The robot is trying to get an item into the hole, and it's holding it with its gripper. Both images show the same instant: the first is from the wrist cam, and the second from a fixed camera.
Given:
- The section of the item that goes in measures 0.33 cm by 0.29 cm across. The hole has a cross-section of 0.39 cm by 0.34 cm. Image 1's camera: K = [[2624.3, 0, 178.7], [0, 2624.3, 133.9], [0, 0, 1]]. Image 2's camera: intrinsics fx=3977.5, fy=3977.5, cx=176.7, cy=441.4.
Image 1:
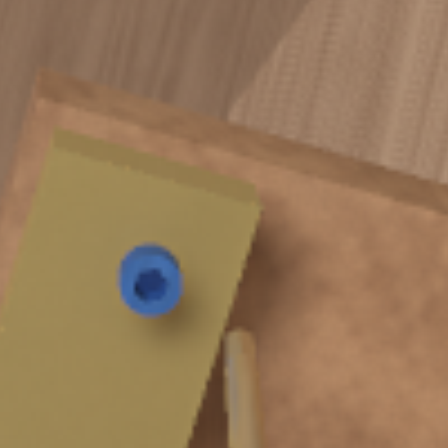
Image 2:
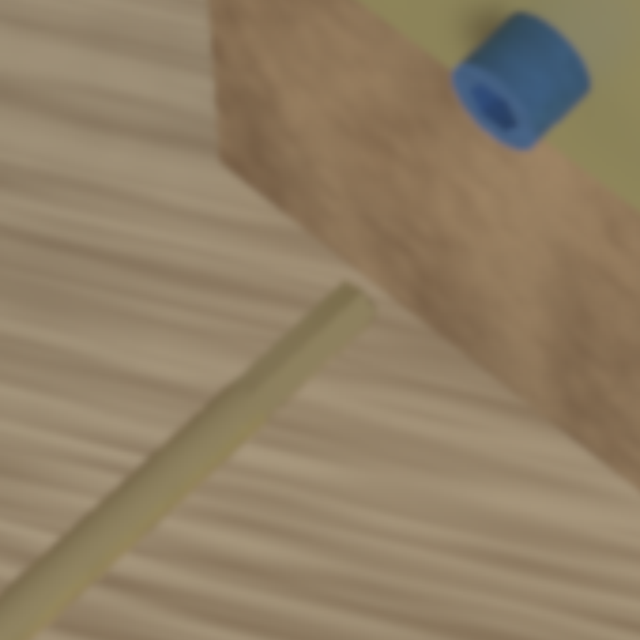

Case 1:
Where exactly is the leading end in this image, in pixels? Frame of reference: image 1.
(239, 342)
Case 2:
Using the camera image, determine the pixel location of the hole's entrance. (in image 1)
(151, 285)
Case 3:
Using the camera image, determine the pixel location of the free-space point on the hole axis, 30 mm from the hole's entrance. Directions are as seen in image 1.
(162, 365)
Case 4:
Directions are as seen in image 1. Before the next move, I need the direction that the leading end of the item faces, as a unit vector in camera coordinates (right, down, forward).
[0.00, -0.18, 0.98]
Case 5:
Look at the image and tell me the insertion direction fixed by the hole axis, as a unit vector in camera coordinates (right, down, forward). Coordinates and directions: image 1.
[-0.05, -0.19, 0.98]
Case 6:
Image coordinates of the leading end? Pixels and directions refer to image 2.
(360, 300)
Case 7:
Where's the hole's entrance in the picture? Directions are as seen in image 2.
(493, 107)
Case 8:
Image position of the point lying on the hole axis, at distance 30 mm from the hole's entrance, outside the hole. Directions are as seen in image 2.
(143, 440)
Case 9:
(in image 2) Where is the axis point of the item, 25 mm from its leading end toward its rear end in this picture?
(70, 566)
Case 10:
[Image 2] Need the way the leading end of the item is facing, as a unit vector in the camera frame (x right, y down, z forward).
[0.69, -0.63, 0.35]
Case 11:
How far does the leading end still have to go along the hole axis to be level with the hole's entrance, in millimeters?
11 mm
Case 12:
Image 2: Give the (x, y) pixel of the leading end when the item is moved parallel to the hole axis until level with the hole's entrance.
(482, 182)
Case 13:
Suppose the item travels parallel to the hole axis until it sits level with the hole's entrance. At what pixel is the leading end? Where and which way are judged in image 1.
(232, 314)
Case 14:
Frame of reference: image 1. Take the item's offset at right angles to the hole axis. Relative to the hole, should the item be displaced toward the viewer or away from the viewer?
Toward the viewer
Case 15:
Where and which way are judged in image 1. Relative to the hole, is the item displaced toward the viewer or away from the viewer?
Away from the viewer
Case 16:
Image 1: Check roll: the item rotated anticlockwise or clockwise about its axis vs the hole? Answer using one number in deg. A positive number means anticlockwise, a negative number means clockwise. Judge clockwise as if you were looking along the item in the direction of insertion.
17
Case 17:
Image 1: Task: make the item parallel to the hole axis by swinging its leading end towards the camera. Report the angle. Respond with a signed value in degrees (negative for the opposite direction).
1
